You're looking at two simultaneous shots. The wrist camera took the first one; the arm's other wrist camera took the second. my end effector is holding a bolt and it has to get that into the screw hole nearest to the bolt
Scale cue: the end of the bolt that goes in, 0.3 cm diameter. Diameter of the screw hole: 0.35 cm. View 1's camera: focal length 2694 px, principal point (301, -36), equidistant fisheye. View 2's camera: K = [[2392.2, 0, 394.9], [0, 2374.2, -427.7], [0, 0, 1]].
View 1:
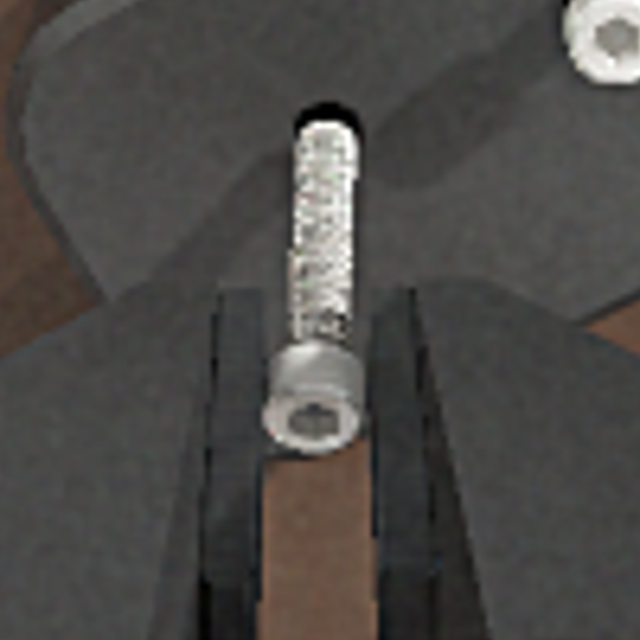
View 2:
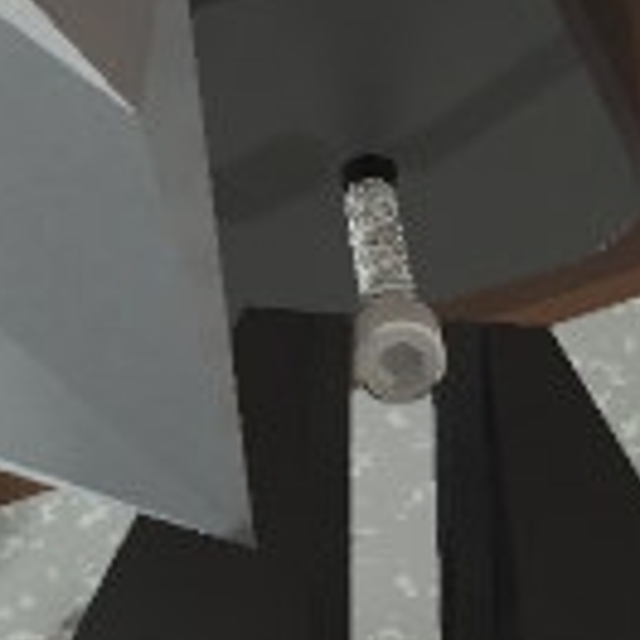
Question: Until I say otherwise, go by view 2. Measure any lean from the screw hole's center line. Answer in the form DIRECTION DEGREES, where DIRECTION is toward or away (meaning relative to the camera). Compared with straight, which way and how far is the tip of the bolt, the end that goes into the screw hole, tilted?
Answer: away 20

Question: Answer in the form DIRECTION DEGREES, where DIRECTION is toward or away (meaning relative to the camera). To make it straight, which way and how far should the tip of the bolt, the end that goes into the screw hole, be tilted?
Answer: toward 20

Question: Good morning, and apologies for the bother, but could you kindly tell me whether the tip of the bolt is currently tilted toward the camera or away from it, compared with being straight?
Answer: Away

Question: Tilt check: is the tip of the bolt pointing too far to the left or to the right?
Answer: left
